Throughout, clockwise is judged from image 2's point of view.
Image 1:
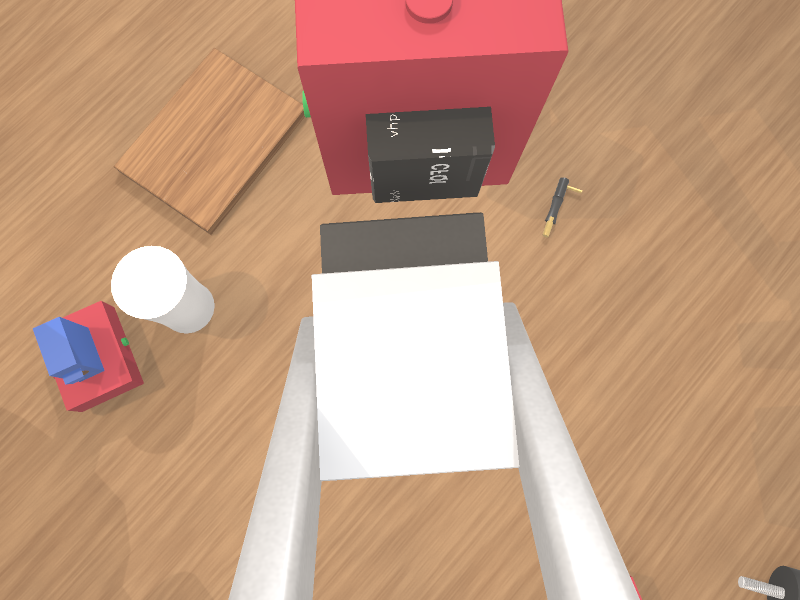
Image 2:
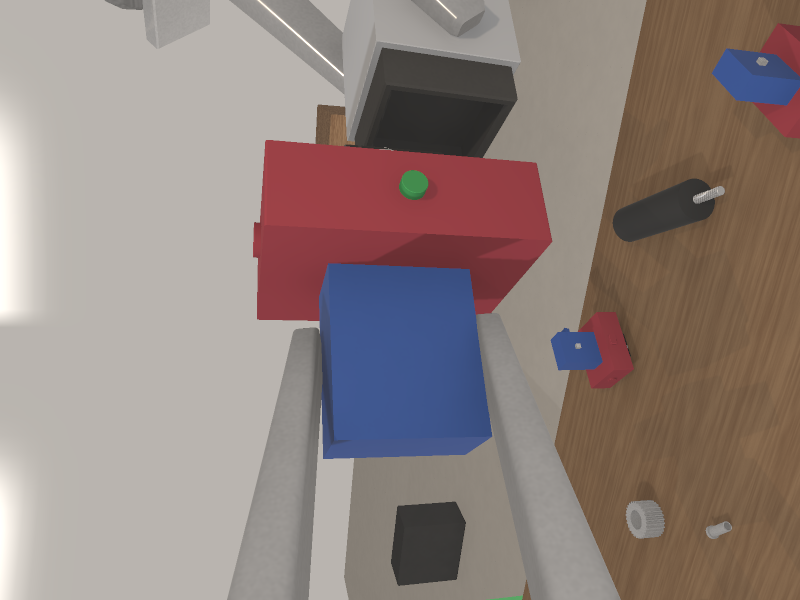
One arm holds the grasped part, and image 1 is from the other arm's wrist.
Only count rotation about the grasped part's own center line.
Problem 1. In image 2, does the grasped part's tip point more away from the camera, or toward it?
Away

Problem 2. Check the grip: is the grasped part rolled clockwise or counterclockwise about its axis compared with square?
Clockwise

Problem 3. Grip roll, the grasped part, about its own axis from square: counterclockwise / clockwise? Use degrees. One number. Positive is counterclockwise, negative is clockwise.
-15
